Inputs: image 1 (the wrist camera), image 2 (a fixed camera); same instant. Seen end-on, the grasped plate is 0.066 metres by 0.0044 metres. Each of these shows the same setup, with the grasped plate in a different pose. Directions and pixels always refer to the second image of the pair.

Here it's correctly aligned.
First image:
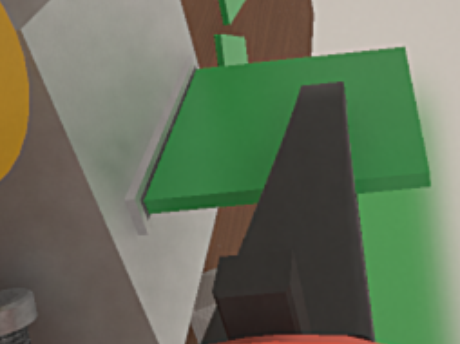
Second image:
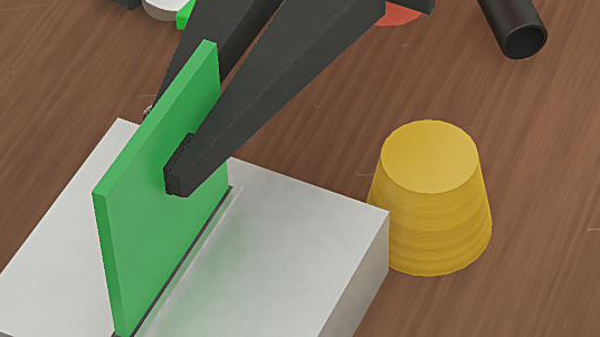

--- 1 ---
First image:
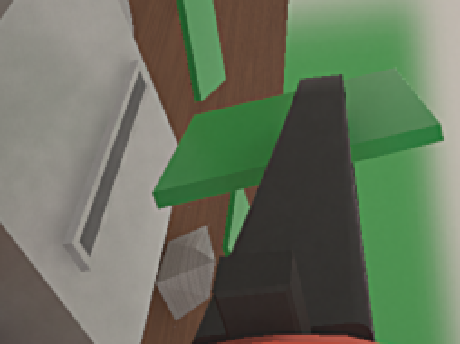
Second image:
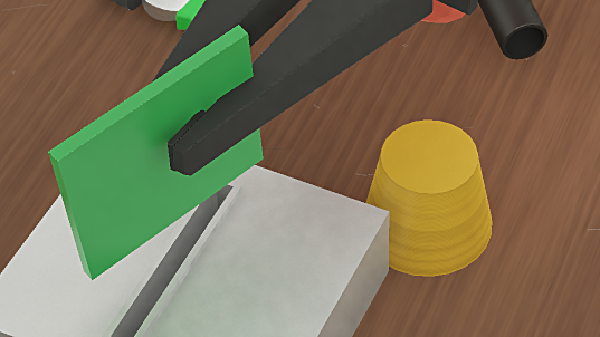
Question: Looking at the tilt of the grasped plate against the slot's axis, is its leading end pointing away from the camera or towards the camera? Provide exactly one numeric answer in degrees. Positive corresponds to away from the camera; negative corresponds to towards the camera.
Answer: 8
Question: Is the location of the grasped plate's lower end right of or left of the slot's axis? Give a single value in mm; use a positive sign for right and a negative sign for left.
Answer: 2.1
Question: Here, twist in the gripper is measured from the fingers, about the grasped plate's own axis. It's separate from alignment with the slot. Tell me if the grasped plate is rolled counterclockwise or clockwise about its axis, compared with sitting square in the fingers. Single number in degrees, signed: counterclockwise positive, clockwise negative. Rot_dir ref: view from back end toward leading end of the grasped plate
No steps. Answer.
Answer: -16
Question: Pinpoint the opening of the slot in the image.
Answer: (174, 258)
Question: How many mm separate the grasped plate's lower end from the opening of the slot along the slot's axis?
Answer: 18.4 mm
